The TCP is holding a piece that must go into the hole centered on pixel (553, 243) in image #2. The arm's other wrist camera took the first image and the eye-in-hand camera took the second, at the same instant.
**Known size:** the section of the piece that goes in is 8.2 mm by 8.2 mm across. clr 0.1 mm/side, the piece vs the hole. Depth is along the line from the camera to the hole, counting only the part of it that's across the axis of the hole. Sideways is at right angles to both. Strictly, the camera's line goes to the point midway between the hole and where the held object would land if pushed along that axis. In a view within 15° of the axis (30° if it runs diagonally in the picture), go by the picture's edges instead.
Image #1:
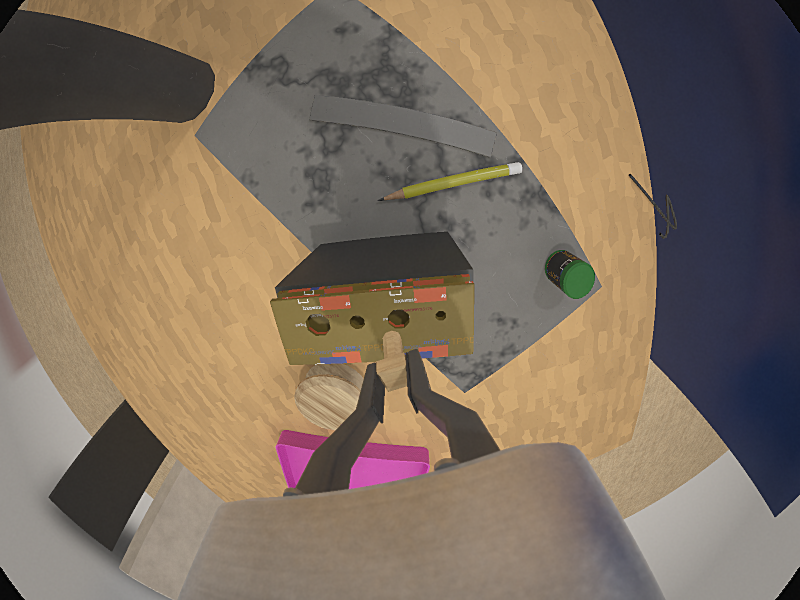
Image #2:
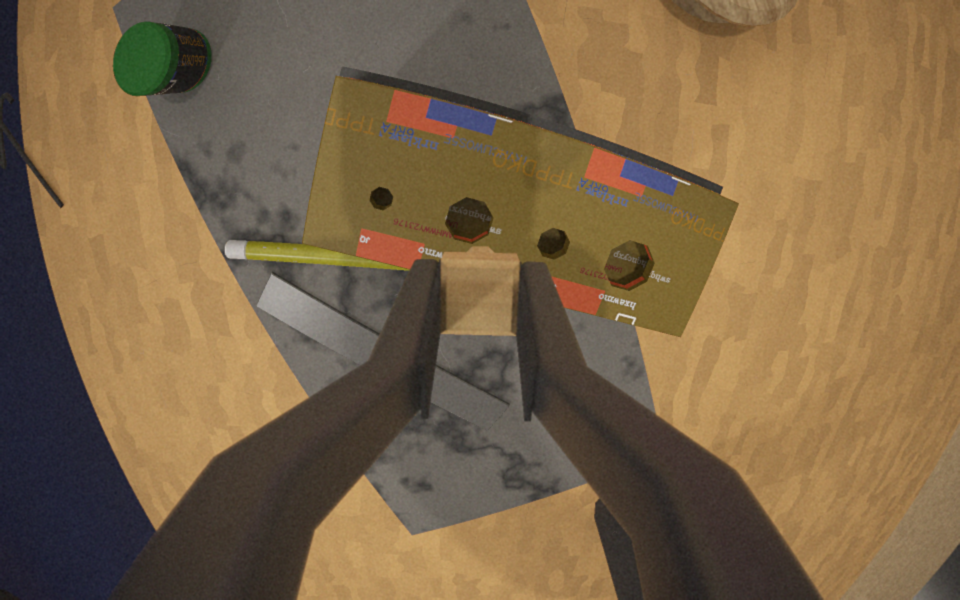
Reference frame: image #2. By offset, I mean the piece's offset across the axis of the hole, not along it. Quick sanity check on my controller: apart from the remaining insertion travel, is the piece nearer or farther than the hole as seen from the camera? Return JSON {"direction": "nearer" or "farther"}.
{"direction": "nearer"}
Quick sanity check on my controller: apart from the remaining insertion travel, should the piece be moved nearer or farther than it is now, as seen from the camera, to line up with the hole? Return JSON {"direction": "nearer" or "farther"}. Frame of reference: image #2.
{"direction": "farther"}
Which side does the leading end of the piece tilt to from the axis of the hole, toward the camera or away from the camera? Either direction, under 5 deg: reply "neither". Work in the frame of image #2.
away
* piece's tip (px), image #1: (391,337)
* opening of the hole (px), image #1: (357,322)
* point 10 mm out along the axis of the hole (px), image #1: (354,331)
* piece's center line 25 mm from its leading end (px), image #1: (396,374)
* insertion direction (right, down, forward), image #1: [0.02, -0.41, 0.91]
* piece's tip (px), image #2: (480,265)
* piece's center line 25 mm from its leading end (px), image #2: (479,294)
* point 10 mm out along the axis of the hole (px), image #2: (561,256)
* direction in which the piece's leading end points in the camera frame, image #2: [0.01, -0.26, 0.96]
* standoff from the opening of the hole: 24.3 mm
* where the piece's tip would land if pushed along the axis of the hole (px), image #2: (475,233)
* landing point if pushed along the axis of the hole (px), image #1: (393,314)
